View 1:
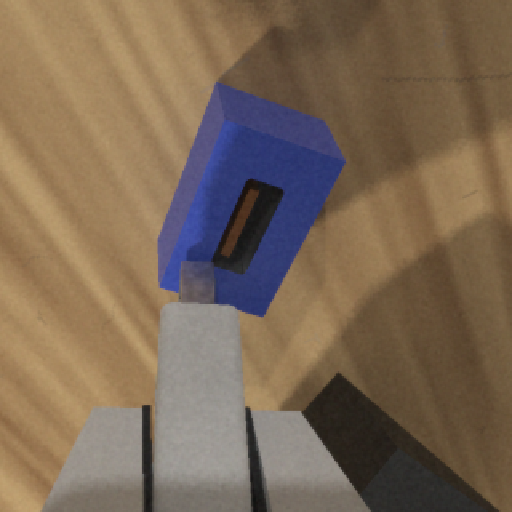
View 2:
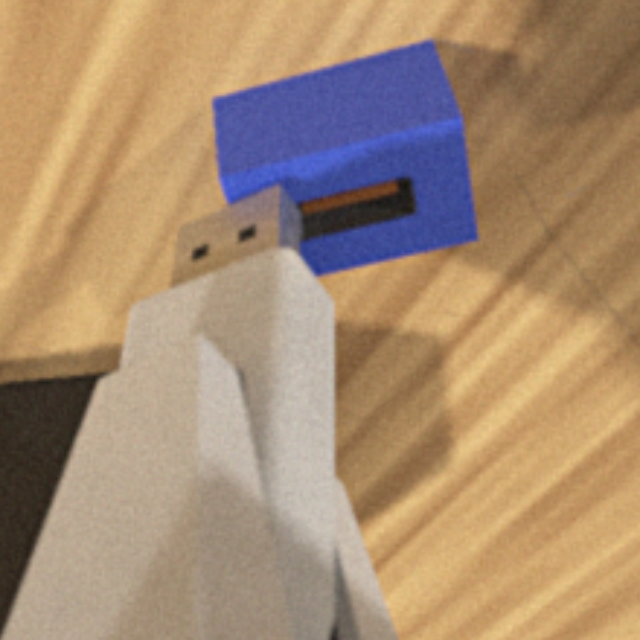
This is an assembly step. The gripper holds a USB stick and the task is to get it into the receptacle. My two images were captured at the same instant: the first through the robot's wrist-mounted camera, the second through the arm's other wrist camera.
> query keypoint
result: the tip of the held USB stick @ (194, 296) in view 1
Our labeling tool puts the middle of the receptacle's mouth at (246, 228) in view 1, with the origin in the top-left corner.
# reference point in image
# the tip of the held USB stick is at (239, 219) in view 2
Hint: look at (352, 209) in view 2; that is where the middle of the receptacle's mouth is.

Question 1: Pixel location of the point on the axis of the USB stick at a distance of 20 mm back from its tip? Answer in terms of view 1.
(194, 399)
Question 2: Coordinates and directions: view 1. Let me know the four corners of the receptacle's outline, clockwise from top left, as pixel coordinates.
(247, 177), (286, 189), (244, 275), (209, 264)
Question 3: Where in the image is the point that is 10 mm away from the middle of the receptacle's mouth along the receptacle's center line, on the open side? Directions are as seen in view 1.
(254, 266)
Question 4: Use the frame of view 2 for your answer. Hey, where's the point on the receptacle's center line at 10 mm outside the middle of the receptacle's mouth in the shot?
(367, 276)
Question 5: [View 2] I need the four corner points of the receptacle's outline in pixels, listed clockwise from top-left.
(284, 205), (411, 174), (418, 214), (295, 243)
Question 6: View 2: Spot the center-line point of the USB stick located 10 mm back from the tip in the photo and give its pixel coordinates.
(232, 289)
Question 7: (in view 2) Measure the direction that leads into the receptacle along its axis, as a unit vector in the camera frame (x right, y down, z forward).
[0.00, -0.69, 0.72]
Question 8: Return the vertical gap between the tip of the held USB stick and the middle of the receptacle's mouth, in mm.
0.9 mm
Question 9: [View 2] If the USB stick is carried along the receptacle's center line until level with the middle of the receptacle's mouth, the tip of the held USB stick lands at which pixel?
(238, 213)
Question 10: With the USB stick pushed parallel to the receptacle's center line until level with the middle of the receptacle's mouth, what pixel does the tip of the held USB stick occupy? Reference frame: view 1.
(193, 292)
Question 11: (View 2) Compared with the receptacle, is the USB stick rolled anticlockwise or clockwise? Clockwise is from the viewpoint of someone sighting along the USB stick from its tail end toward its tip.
anticlockwise
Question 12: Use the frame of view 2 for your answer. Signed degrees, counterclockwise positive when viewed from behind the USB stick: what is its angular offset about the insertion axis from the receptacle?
+17
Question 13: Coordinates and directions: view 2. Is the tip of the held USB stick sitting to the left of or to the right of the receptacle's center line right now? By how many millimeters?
left, 11.3 mm
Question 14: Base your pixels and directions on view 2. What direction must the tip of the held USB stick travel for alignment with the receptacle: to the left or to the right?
right
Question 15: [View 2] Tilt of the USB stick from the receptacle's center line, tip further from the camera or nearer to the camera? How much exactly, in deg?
nearer, 1°
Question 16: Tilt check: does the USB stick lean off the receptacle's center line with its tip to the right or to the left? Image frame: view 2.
right
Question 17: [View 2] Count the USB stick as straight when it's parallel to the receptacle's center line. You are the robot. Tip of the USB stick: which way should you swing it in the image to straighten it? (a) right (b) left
b
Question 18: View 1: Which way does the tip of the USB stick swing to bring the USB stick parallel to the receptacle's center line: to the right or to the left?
left
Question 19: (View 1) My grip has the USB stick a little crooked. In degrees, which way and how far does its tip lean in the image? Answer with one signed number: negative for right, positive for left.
-4°
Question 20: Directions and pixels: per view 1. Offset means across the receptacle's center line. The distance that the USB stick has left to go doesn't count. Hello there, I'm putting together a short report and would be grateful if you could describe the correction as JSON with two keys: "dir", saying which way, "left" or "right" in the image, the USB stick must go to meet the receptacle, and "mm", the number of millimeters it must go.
{"dir": "right", "mm": 8.3}
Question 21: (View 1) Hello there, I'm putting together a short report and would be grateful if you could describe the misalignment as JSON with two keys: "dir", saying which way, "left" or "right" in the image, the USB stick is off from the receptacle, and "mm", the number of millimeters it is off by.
{"dir": "left", "mm": 8.3}
